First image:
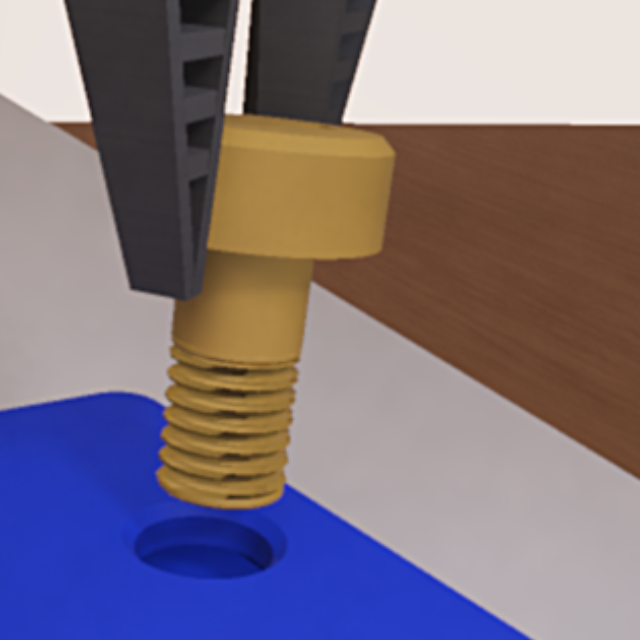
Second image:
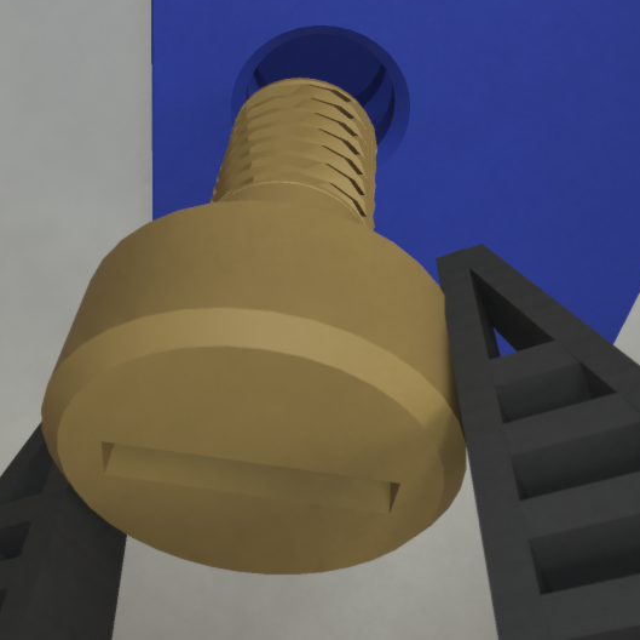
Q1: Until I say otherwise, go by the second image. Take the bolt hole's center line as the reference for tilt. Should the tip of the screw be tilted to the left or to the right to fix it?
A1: The tip should be tilted to the left.

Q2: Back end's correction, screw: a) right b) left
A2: a

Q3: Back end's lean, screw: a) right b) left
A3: b

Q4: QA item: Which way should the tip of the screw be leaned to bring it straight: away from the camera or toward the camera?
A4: The tip should be leaned 3° away from the camera.

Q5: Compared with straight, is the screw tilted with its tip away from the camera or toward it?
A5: It's tilted with its tip toward the camera.

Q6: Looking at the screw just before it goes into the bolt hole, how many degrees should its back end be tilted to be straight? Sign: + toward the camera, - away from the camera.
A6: +3°

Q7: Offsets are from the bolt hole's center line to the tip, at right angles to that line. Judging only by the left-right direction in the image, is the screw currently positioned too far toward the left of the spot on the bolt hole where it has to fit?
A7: Yes

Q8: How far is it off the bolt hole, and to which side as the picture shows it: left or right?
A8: 2 mm to the left
